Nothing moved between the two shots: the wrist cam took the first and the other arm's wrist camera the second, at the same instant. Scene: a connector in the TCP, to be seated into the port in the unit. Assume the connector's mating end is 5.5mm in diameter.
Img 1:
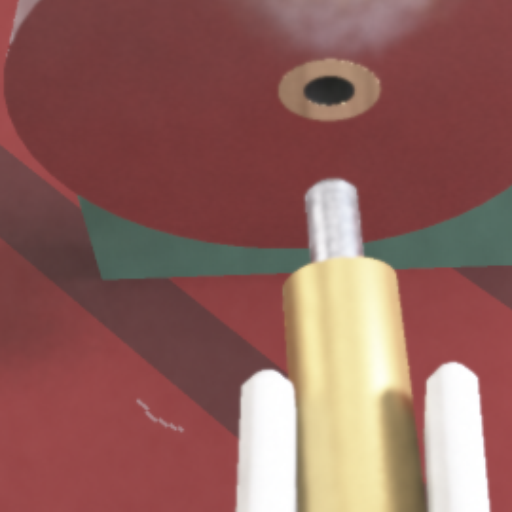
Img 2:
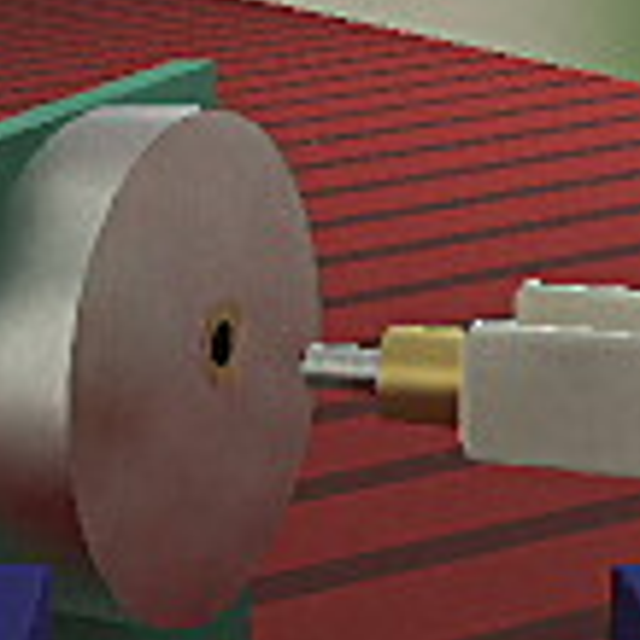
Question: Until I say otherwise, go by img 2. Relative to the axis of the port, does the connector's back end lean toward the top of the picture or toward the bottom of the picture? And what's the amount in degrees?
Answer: 0°

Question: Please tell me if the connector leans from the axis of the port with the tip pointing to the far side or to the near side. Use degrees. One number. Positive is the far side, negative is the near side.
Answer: -5

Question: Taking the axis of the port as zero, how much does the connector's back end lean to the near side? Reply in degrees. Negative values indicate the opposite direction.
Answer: -5

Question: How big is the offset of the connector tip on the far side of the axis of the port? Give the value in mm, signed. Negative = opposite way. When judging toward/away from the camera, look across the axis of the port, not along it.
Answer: 1
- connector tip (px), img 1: (330, 188)
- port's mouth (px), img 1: (329, 90)
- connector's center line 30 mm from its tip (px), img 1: (359, 482)
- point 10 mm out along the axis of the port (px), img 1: (329, 168)
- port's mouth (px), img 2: (222, 344)
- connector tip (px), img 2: (304, 365)
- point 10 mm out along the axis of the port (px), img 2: (294, 350)
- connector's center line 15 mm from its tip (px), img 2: (422, 375)
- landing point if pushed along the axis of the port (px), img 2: (222, 357)
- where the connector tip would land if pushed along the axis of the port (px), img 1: (329, 100)
